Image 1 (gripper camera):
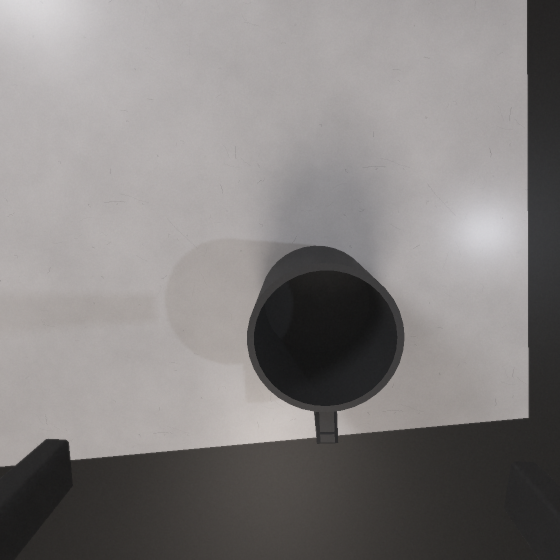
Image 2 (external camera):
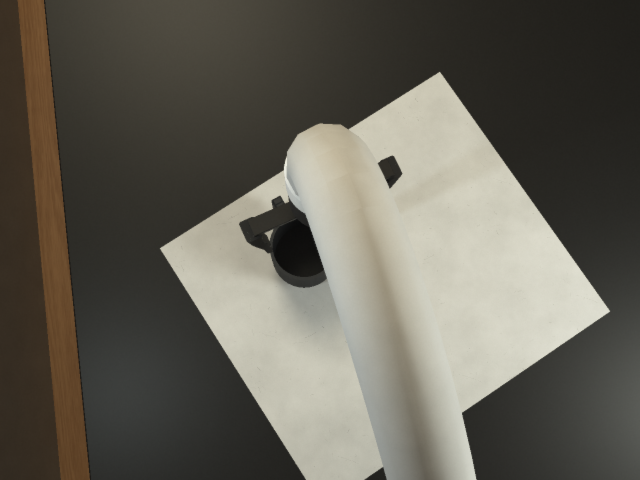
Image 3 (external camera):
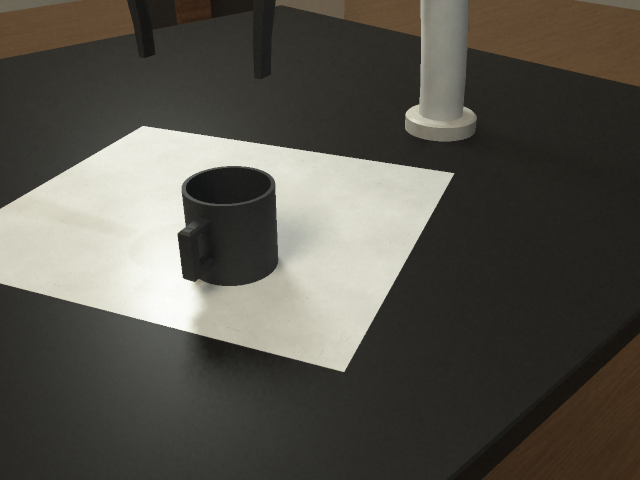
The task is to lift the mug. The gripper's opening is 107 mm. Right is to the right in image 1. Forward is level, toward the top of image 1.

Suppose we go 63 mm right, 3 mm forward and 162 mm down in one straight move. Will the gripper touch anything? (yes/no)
yes
